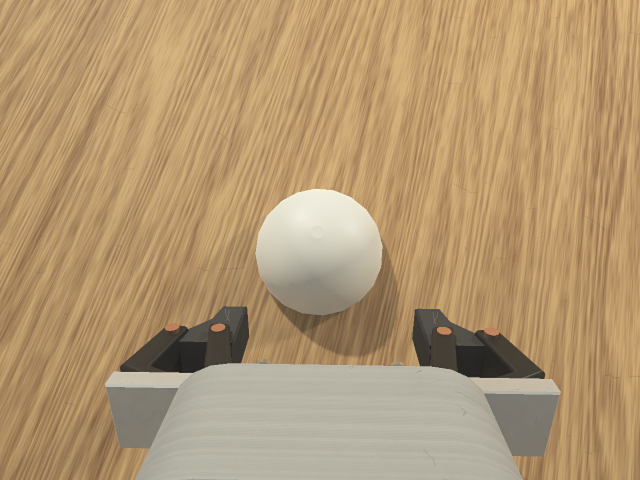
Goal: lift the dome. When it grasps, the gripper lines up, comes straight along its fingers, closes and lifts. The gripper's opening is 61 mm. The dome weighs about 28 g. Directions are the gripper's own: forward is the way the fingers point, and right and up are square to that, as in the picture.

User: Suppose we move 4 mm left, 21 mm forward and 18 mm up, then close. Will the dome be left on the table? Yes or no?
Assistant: Yes
